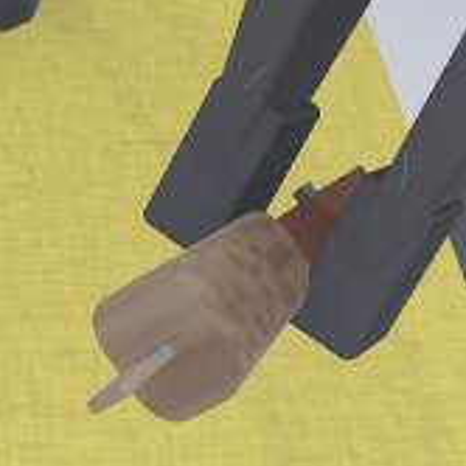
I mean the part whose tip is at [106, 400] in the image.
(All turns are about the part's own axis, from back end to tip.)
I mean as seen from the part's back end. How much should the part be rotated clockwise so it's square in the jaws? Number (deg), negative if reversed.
27
